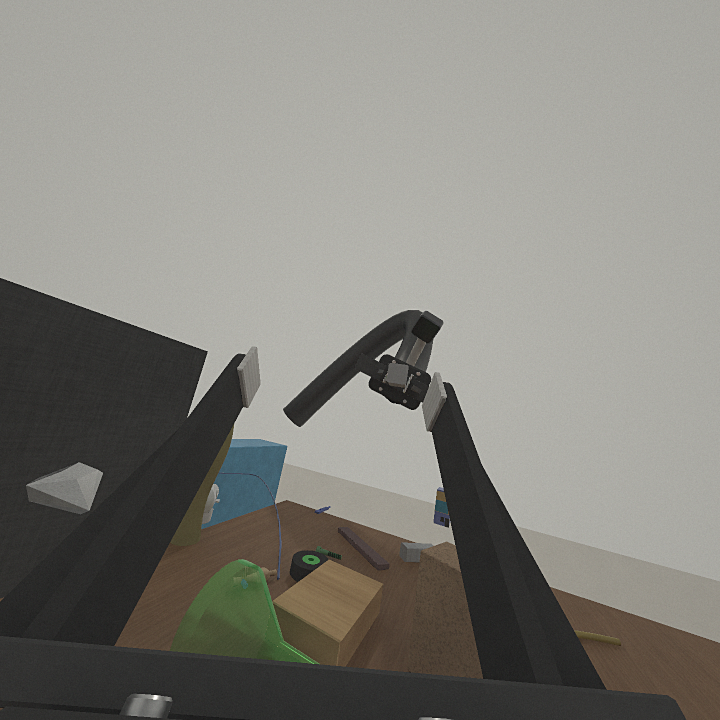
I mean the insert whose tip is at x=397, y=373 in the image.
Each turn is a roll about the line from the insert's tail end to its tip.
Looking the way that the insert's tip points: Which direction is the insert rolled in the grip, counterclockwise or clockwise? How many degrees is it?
clockwise, 18°
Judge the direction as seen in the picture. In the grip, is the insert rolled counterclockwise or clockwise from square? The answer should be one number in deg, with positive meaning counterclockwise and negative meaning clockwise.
18
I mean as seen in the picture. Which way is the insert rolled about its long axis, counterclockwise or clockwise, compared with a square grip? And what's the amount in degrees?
counterclockwise, 18°
